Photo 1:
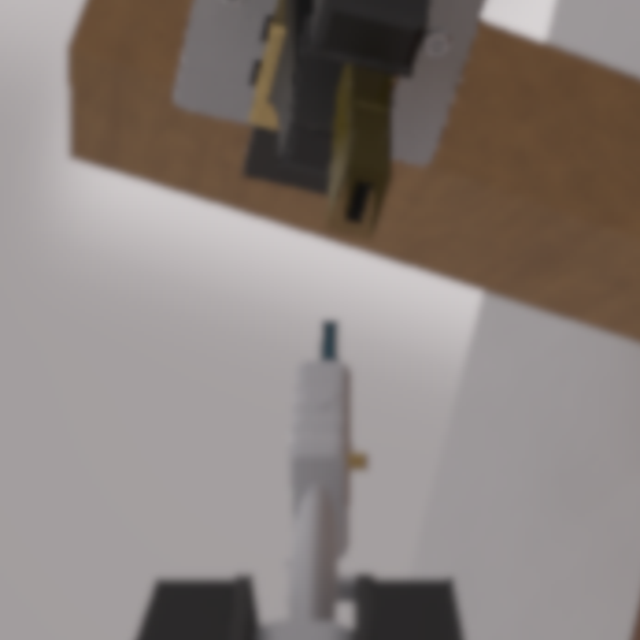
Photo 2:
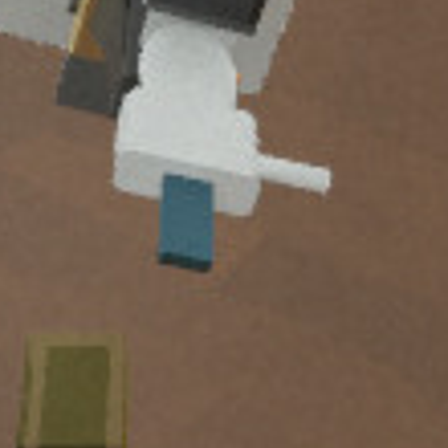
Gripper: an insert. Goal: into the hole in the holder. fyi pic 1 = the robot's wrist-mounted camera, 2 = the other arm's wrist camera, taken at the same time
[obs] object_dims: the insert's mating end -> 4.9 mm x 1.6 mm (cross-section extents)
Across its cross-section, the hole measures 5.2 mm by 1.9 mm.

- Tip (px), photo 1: (331, 338)
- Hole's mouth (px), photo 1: (358, 202)
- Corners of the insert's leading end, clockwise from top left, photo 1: (322, 319), (338, 319), (339, 357), (324, 357)
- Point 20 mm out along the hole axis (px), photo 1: (353, 317)
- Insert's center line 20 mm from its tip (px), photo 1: (321, 478)
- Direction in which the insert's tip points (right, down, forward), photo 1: [0.03, -0.61, 0.79]
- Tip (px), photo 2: (185, 262)
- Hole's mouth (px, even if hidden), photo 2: (78, 354)
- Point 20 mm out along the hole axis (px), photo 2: (89, 211)
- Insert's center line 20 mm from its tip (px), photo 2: (187, 138)
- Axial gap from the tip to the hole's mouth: 11.9 mm
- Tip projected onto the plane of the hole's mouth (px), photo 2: (186, 351)
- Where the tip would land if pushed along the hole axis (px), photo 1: (335, 271)
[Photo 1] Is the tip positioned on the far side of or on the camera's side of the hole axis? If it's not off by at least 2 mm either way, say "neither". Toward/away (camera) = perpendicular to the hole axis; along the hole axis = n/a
Far side
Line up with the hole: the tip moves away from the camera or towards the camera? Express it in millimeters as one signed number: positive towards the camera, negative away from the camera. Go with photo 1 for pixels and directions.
8.9
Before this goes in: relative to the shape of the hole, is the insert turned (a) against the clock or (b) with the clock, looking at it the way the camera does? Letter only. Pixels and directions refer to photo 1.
a
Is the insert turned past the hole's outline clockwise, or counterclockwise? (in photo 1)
counterclockwise
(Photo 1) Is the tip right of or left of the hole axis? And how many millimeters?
2.1 mm left
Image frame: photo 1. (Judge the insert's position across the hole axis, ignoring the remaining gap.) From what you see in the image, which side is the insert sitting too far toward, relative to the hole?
The left
